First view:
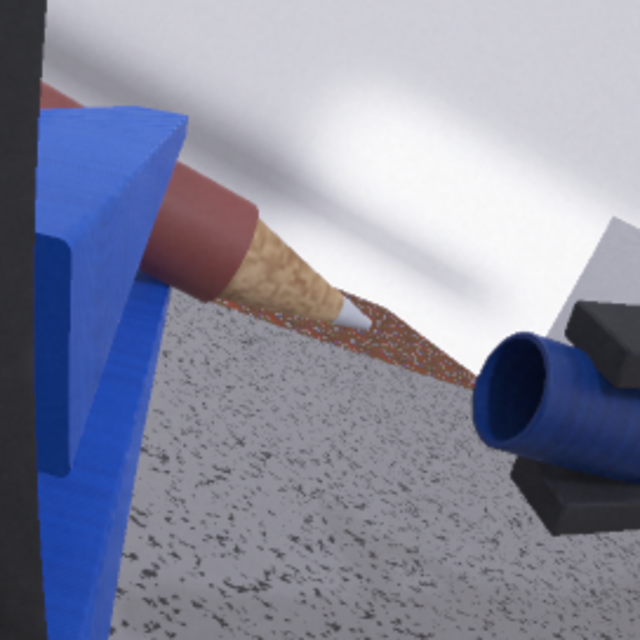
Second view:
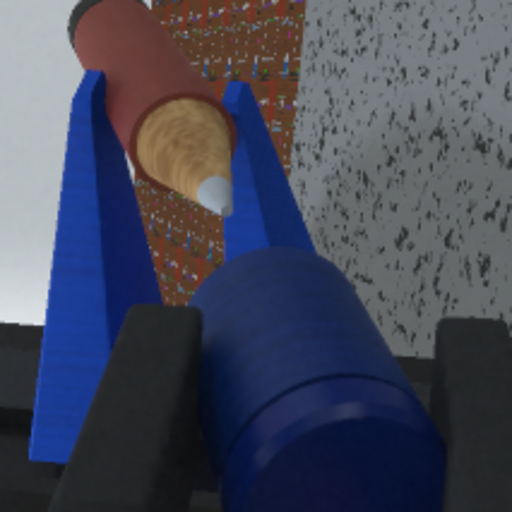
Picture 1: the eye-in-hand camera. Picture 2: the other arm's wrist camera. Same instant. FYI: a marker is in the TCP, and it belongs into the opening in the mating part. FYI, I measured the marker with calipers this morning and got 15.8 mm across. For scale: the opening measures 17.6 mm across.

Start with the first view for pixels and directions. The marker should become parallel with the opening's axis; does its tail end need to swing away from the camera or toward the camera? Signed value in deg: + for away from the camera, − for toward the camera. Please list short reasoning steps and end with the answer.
If it were straight, the marker would be seen about 62° from end-on
It's seen about 63° from end-on
Its tail end leans 63 - 62 = 1° away from the camera, so its leading end points toward the camera
=> -1
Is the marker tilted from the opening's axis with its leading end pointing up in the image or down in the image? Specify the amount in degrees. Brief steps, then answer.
Leading end at x=368, y=325
30 mm back along its center line: x=196, y=235
If it were straight, that would be at x=187, y=258
The difference has a component of 25.0 px up in the image
At about 7.18 px/mm, that's 25.0 / 7.18 = 3.5 mm
Its tail end leans asin(3.5 / 30) = 7° that way, so its leading end points down in the image
=> down, 7°
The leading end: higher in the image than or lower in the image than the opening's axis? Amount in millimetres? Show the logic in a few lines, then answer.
Leading end at x=368, y=325, opening at x=508, y=389
Gap along the axis ≈ 26.3 mm
Pushed straight in, it lands at x=502, y=371
Its miss has a component of 15.1 px up in the image
Scale that way ≈ 6.1 px/mm
Offset = 15.1 / 6.1 = 2.5 mm
=> higher, 2.5 mm
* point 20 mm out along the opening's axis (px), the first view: x=407, y=356
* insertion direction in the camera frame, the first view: [0.83, 0.39, 0.41]
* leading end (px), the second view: x=226, y=211
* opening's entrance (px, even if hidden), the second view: x=271, y=329
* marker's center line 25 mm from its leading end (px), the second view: x=183, y=142
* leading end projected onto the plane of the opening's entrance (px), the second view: x=263, y=296
